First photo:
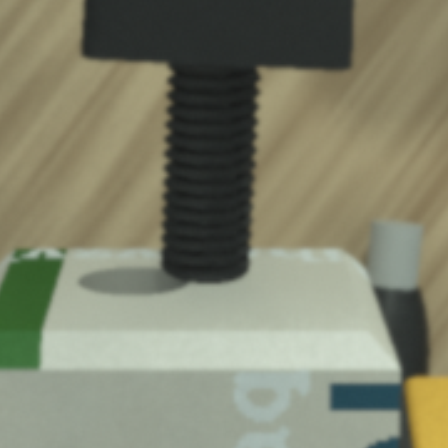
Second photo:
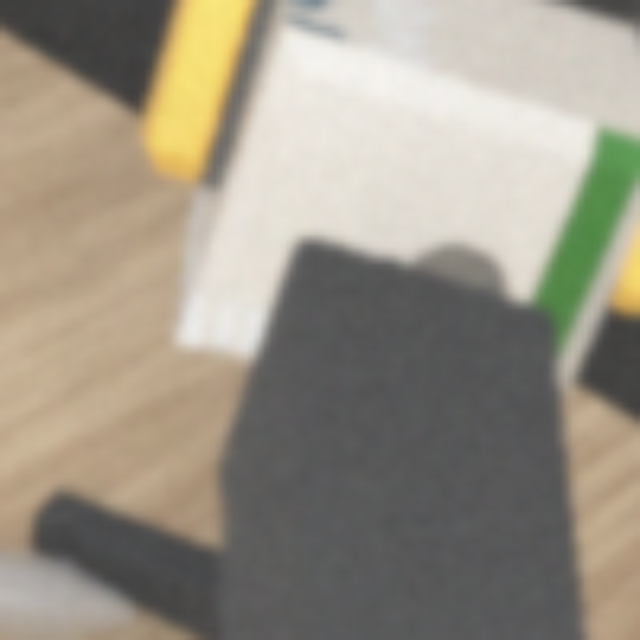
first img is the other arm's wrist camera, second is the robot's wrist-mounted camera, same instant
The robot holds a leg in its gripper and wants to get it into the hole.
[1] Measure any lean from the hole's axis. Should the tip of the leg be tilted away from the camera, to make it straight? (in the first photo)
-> No
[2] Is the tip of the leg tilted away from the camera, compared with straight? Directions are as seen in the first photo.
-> Yes
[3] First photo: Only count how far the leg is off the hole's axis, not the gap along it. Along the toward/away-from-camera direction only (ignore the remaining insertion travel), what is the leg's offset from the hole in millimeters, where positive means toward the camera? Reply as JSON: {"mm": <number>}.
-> {"mm": -2}
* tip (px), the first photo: (204,268)
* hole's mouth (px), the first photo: (133,280)
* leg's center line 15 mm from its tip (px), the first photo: (212,101)
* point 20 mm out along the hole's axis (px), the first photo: (131,47)
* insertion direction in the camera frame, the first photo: [0.00, 0.97, 0.23]
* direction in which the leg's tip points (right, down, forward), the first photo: [-0.04, 0.94, 0.34]
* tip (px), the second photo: (379,295)
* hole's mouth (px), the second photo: (453,292)
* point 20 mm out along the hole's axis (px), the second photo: (466,413)
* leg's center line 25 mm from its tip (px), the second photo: (386,415)
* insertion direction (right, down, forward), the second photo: [0.00, -0.50, 0.87]
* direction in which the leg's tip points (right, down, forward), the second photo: [0.01, -0.39, 0.92]
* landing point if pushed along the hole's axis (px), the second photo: (379,292)
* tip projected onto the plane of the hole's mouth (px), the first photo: (204,275)
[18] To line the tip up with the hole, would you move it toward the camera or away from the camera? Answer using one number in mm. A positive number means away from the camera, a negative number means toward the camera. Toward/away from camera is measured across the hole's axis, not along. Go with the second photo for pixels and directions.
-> +1
